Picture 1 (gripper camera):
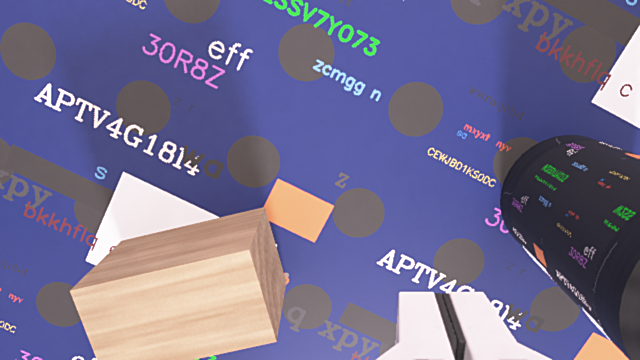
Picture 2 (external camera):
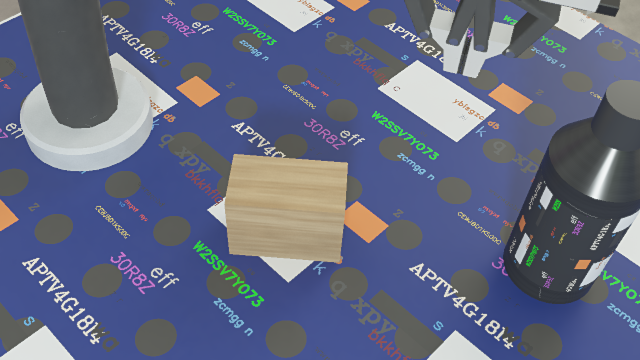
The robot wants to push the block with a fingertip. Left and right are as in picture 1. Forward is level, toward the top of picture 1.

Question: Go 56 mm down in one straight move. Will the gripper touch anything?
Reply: No
